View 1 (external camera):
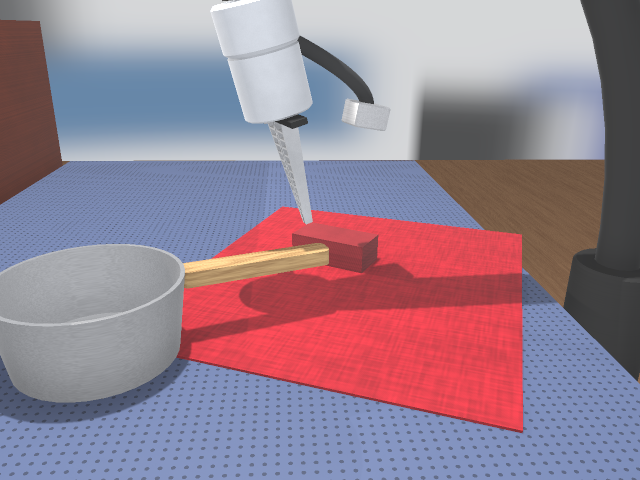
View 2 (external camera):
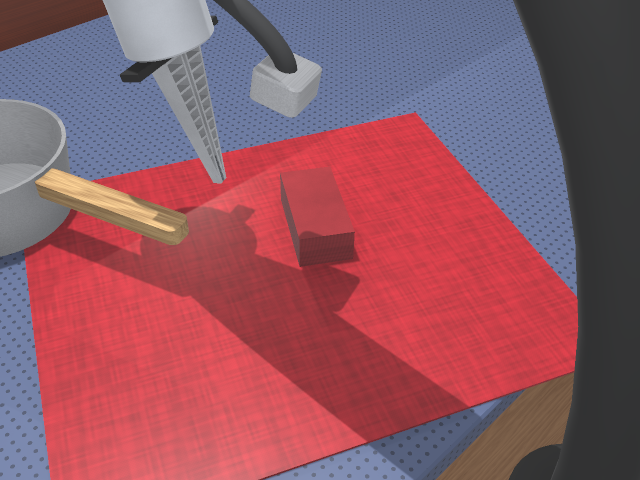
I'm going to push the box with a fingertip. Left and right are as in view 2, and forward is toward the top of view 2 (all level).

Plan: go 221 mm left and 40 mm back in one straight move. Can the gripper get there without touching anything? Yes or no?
Yes
